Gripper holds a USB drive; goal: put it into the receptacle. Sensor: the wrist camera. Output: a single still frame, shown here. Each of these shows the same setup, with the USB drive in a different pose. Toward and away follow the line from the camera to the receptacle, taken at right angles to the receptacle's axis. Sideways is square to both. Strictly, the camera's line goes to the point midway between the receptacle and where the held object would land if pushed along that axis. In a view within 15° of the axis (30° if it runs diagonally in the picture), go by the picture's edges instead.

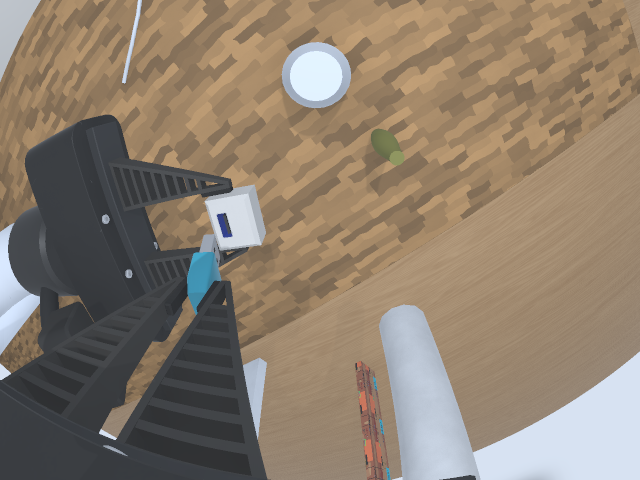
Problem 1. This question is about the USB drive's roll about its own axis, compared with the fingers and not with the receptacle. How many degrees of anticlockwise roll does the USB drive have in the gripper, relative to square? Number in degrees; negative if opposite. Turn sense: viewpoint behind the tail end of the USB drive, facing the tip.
-1
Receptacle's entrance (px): (224, 225)

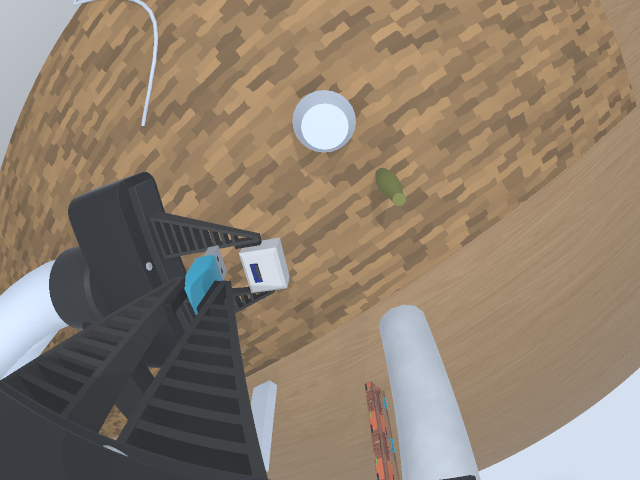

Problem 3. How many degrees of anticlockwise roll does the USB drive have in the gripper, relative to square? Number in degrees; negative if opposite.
11
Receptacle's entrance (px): (256, 273)

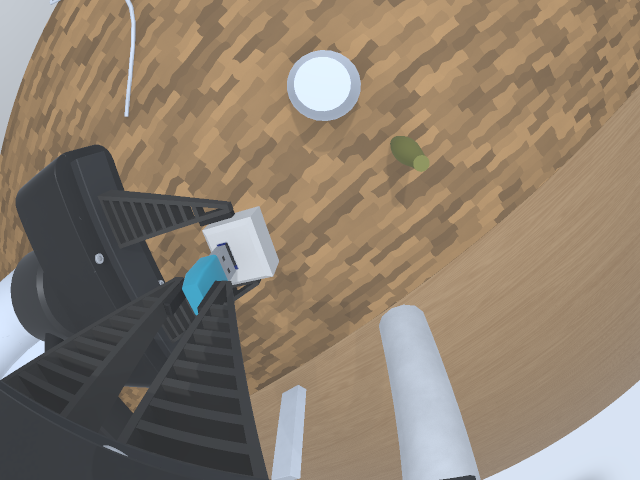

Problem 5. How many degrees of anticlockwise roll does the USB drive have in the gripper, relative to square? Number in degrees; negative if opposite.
17
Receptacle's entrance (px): (227, 256)

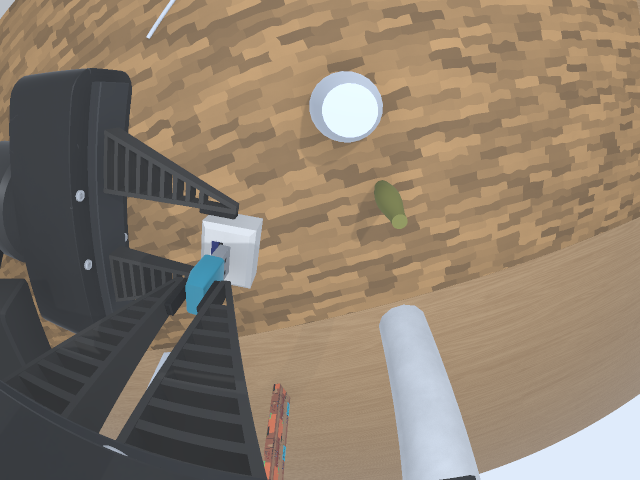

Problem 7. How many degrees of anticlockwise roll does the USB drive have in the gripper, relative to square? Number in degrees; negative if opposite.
-10
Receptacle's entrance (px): (216, 255)

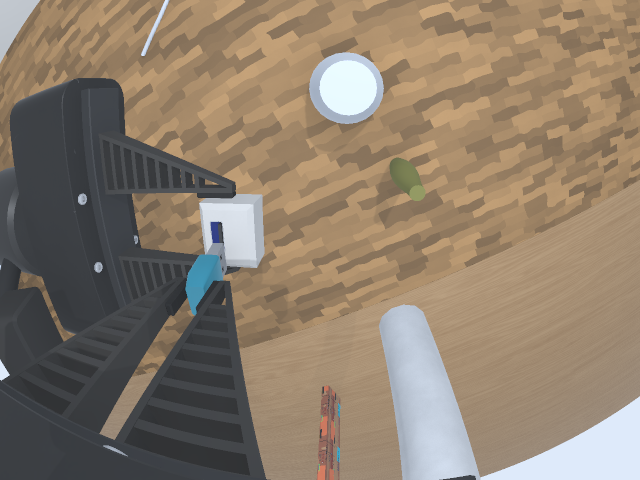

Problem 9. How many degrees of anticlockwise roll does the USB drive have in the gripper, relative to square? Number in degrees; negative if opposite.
0
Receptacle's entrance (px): (217, 236)

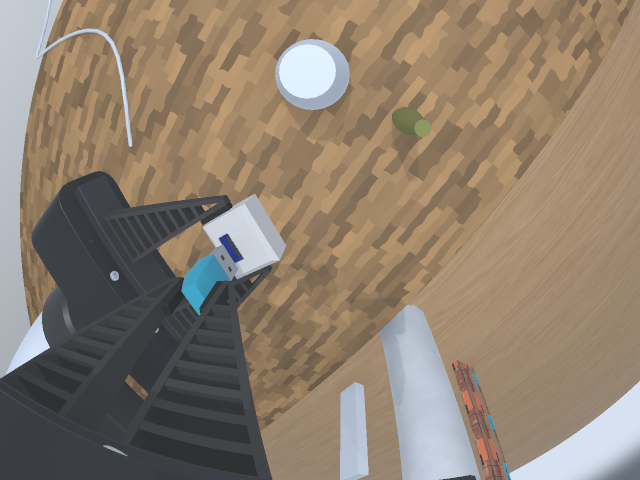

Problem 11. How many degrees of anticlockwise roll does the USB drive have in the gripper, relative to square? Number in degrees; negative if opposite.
27
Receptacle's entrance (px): (231, 248)

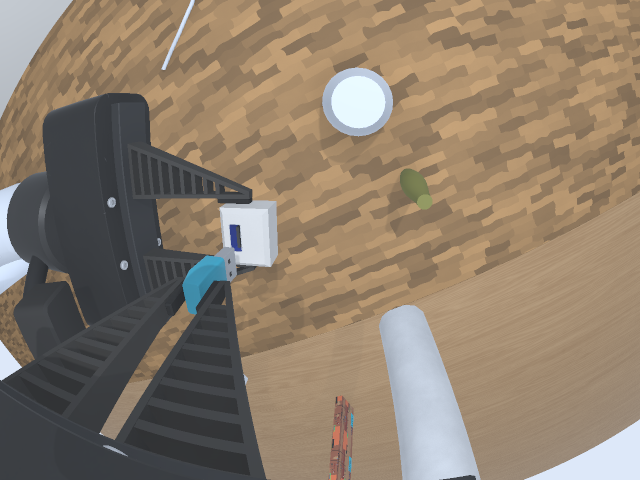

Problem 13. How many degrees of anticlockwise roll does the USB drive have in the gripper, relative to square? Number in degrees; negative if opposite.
0
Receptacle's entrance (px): (235, 238)
